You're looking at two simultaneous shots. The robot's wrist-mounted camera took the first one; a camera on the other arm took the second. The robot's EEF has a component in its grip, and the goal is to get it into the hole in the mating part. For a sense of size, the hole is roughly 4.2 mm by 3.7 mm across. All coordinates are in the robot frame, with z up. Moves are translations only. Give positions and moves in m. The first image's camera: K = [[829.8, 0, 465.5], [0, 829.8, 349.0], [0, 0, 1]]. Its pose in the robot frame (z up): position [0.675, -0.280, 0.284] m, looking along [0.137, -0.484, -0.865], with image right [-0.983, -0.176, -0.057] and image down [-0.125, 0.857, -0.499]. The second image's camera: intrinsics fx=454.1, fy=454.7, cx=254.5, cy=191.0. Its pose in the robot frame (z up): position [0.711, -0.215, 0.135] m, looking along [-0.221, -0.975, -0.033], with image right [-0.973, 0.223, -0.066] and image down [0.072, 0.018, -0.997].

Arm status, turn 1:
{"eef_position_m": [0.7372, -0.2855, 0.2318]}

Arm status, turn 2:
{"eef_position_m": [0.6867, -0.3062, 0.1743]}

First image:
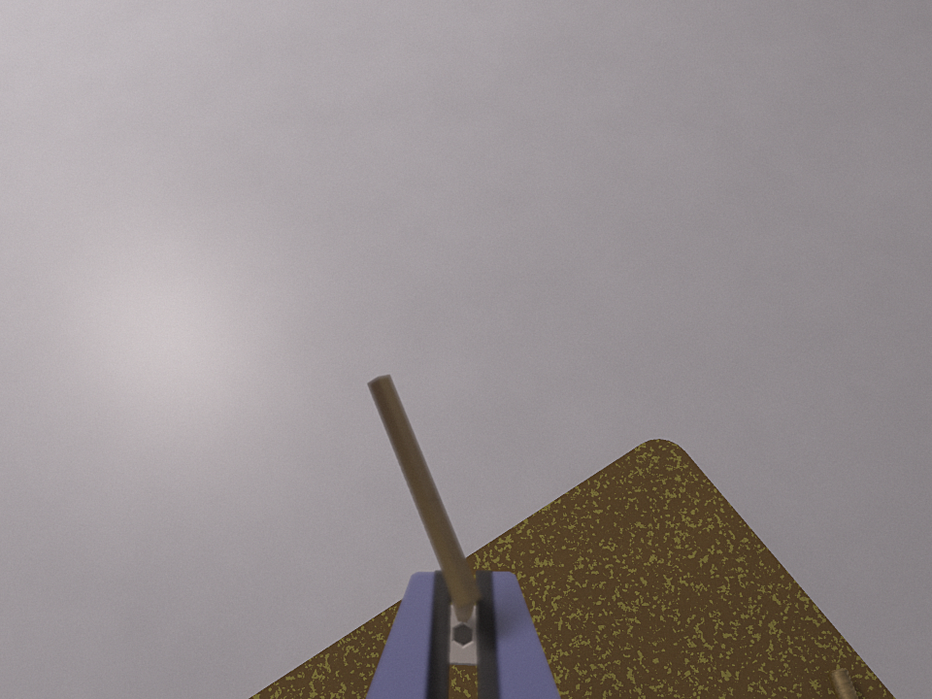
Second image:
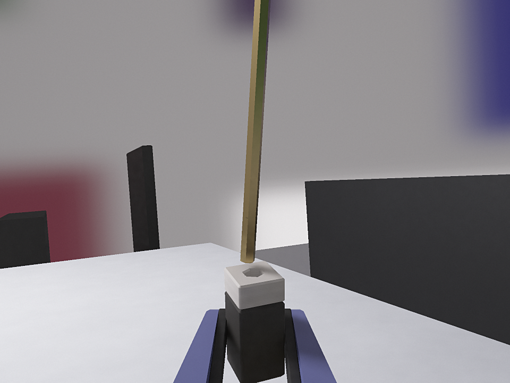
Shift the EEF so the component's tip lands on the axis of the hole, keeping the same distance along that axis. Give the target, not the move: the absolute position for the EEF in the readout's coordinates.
[0.6862, -0.3024, 0.1735]
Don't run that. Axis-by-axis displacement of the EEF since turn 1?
[-0.0505, -0.0207, -0.0575]
